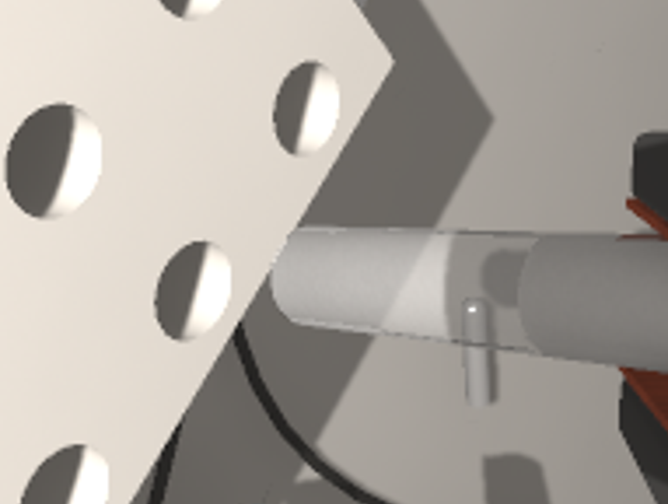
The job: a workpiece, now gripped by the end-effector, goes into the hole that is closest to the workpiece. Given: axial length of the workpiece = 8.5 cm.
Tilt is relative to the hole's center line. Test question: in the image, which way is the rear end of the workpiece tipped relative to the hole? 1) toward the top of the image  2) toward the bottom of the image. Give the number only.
1
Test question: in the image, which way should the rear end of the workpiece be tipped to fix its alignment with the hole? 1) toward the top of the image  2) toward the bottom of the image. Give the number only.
2
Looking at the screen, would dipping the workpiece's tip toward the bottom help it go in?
No
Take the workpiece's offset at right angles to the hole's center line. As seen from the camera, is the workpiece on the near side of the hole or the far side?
near
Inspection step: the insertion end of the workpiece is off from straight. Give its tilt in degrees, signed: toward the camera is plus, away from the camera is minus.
-12°
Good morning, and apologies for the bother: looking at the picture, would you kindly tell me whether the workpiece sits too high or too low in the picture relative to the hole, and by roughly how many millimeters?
Too high, by 7 mm
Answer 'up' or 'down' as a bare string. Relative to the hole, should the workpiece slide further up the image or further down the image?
down
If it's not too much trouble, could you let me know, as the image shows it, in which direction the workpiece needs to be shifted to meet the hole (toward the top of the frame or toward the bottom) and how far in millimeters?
Toward the bottom of the frame, 7 mm
